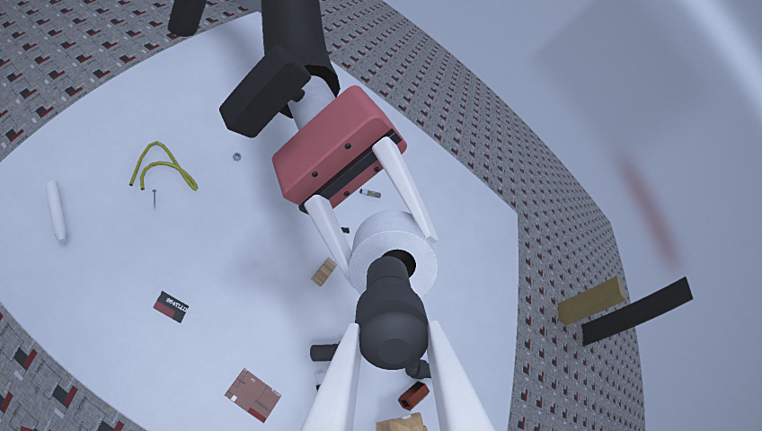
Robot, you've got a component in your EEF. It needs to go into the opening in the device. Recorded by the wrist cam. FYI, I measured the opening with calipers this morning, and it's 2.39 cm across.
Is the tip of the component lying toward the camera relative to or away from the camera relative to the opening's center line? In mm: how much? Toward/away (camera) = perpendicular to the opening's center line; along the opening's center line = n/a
toward, 4.8 mm
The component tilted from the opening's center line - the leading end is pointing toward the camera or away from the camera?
away
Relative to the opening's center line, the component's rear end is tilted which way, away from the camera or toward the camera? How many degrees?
toward, 8°
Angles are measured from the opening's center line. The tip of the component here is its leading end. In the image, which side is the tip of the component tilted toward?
Left
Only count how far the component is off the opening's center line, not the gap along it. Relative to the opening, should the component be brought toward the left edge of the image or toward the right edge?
It should be brought toward the right edge.
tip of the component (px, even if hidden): (387, 274)
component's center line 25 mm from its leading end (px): (389, 294)
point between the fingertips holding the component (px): (393, 338)
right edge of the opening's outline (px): (416, 265)
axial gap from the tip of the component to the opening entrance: 16.8 mm
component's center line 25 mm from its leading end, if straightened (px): (387, 299)
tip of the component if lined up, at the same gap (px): (397, 280)
